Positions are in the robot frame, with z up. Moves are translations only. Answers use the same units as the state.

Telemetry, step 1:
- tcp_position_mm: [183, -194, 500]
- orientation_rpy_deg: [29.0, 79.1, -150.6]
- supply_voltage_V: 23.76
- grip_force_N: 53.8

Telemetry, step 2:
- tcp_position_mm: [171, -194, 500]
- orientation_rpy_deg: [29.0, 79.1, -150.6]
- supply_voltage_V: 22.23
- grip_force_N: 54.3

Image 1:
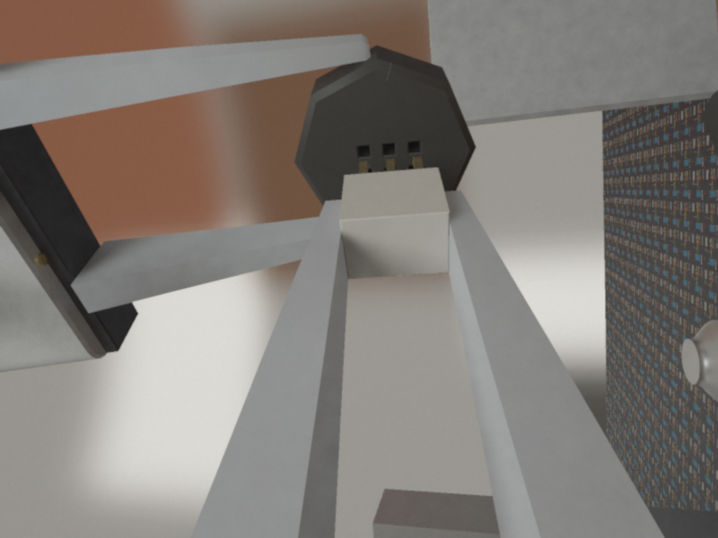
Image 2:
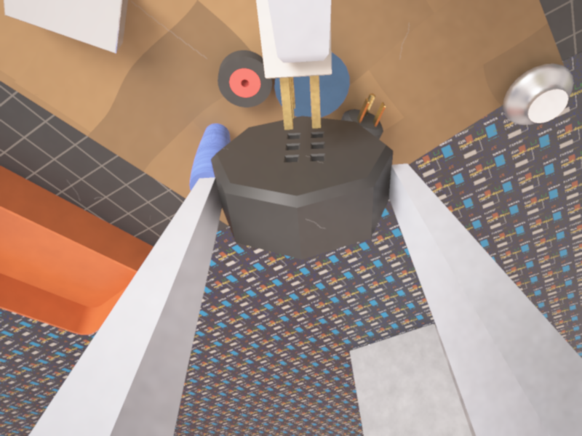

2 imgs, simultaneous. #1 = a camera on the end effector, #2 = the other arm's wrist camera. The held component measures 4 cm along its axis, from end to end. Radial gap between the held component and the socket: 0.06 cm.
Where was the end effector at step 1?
[183, -194, 500]
